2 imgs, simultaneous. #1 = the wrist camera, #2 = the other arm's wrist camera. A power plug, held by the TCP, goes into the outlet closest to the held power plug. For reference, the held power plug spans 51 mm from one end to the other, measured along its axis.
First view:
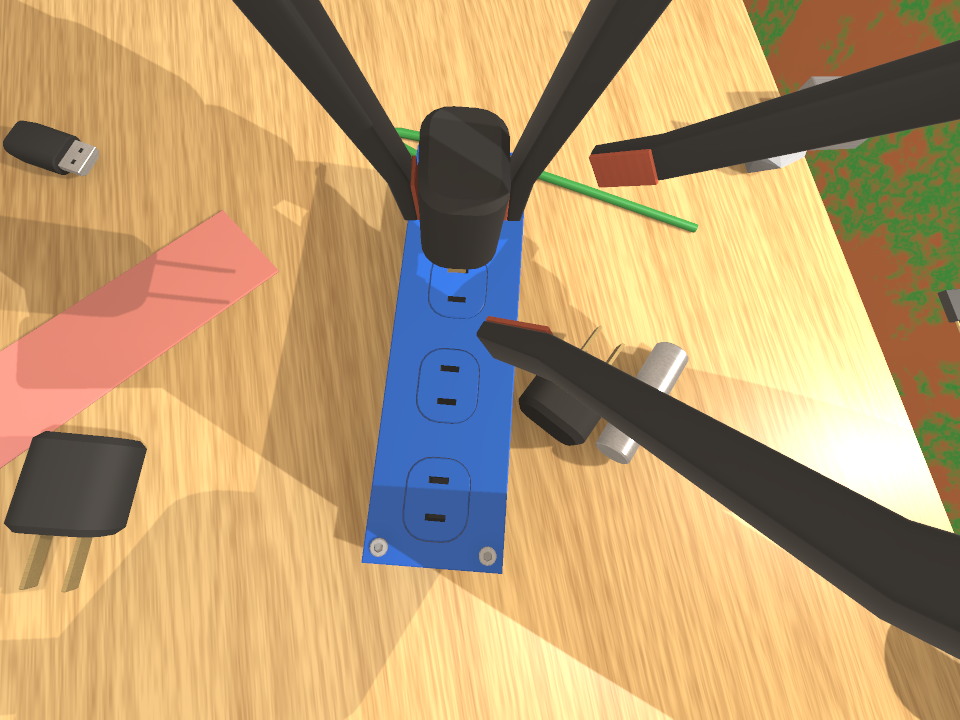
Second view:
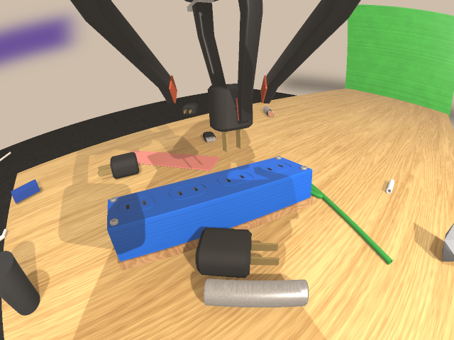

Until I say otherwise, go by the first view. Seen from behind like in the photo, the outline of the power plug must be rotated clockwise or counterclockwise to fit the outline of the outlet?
clockwise
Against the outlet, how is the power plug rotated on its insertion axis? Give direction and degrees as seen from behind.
Anticlockwise 4°
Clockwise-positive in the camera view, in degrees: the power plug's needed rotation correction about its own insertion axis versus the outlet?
4°
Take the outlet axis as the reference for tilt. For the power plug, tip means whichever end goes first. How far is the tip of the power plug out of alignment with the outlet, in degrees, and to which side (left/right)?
4 degrees, left
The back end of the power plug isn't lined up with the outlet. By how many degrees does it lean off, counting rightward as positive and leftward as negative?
+4°
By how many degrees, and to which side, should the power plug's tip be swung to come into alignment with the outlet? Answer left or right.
4 degrees, right
